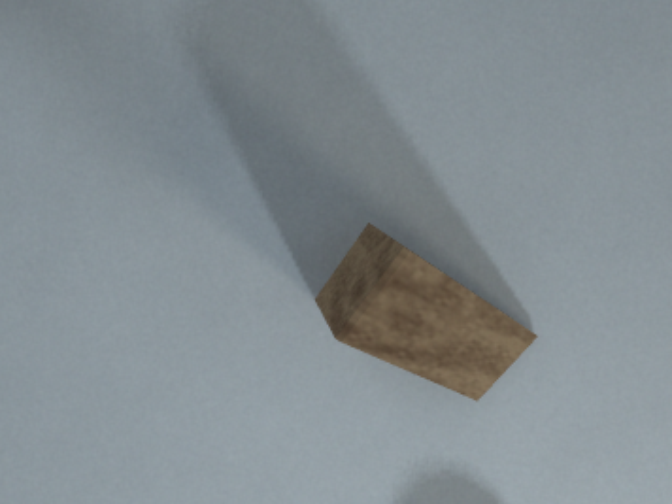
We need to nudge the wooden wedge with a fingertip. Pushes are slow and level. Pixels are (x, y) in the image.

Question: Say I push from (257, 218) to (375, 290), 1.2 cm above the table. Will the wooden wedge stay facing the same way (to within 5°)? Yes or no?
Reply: Yes
